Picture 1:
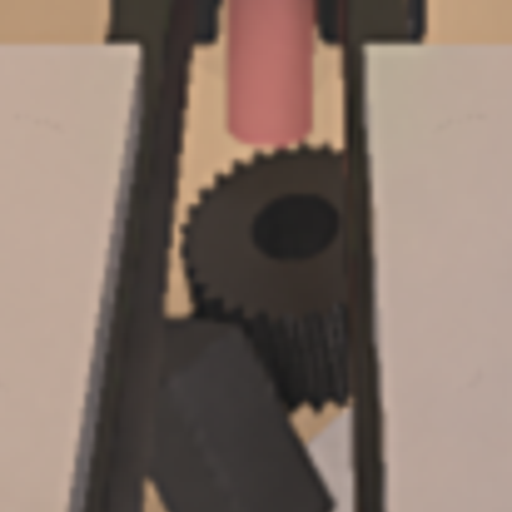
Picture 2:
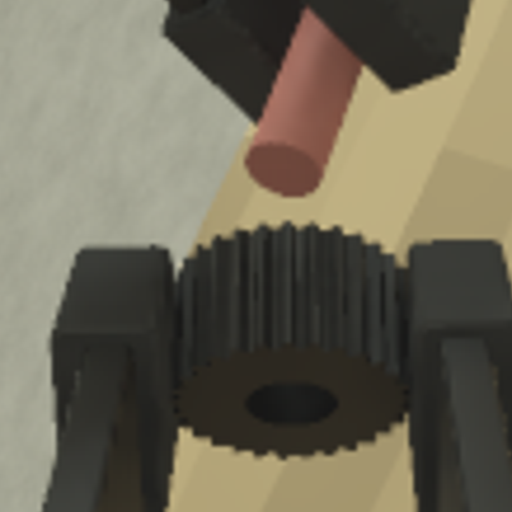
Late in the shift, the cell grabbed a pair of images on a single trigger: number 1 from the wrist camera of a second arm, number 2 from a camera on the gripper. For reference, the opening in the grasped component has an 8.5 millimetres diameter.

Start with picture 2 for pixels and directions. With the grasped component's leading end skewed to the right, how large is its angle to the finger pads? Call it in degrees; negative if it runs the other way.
0
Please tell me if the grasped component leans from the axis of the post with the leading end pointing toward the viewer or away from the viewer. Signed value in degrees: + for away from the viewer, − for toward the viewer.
-3
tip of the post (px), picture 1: (269, 125)
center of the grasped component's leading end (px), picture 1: (295, 226)
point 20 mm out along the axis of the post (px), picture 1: (268, 319)
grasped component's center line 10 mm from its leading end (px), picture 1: (309, 300)
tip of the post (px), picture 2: (283, 170)
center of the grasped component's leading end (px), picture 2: (291, 285)
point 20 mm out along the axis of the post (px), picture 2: (223, 325)
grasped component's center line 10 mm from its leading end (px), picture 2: (291, 378)
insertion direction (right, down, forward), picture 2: [0.25, -0.71, 0.65]
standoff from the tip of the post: 12.7 mm
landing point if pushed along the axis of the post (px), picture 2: (325, 189)
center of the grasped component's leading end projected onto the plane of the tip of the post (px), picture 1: (296, 104)
